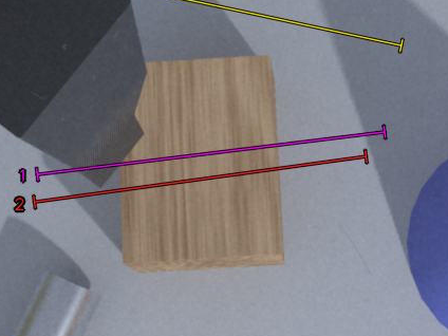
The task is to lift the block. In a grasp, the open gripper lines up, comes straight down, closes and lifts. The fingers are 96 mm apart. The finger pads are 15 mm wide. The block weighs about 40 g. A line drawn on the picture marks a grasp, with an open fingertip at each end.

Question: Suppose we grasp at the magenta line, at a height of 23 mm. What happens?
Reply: It's held firmly, and lifts cleanly.
